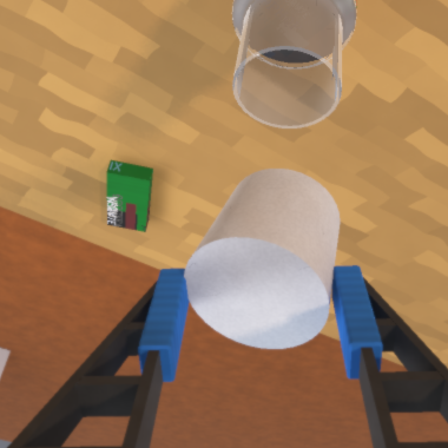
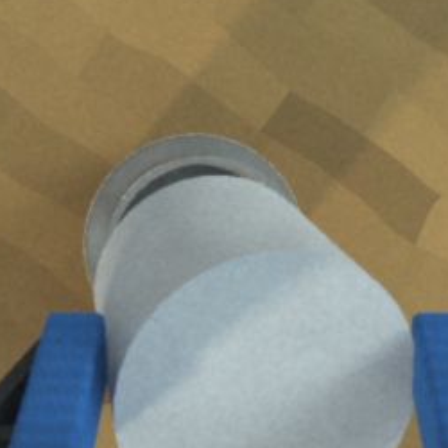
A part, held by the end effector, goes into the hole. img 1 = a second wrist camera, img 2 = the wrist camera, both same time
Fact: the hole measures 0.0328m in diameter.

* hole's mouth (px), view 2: [206, 257]
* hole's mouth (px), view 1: [286, 90]
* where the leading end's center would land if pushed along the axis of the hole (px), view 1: [294, 90]
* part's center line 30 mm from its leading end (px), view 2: [268, 392]
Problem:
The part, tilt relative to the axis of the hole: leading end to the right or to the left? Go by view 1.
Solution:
right
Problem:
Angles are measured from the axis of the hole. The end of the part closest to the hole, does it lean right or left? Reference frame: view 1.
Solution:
It leans right.
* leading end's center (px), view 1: [284, 216]
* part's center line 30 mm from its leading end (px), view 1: [255, 293]
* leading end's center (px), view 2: [209, 284]
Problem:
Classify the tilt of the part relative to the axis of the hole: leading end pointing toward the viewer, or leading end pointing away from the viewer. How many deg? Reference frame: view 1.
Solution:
away, 17°
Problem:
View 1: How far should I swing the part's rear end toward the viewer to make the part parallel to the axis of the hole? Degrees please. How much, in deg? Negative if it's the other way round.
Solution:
-17
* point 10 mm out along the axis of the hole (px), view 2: [209, 261]
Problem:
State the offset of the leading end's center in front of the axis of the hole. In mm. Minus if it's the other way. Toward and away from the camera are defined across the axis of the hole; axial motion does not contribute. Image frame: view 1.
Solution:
0.1
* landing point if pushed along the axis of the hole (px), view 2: [191, 257]
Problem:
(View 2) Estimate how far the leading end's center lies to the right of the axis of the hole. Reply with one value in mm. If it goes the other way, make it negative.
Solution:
-2.6
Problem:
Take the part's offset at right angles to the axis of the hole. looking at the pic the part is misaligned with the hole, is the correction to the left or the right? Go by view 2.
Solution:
to the right
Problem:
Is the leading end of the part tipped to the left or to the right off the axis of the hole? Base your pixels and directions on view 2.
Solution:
left
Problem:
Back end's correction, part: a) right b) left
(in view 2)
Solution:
b
